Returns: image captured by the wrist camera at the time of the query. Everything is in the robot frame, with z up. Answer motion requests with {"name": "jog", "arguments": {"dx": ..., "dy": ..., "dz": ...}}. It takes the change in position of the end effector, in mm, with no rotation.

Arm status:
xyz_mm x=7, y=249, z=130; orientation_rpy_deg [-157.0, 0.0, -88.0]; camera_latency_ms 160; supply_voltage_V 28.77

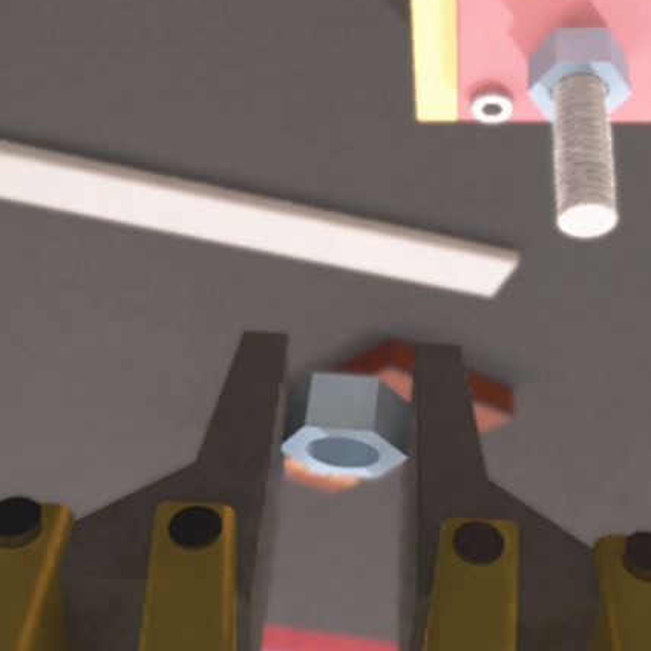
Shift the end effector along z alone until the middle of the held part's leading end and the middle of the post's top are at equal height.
{"name": "jog", "arguments": {"dx": 0, "dy": 0, "dz": -27}}
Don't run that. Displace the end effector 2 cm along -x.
{"name": "jog", "arguments": {"dx": -20, "dy": 0, "dz": 0}}
